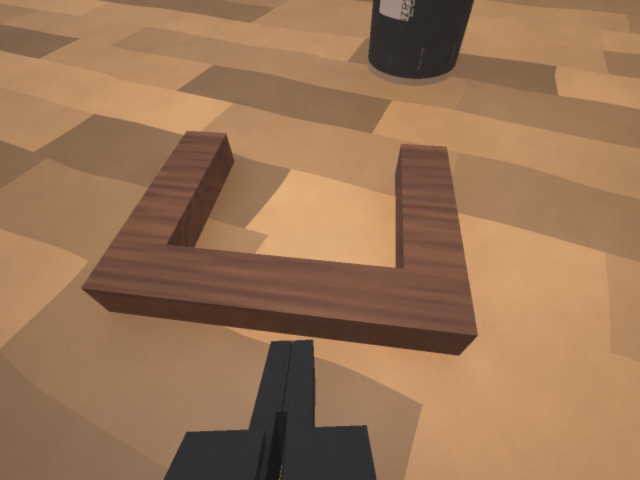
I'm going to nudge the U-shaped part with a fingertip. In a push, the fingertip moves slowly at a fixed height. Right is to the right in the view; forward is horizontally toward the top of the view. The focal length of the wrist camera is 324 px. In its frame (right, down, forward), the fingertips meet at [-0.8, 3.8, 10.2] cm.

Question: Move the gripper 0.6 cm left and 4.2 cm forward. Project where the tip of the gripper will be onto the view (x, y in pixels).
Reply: [284, 254]

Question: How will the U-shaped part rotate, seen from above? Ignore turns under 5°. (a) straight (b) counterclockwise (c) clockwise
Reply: a
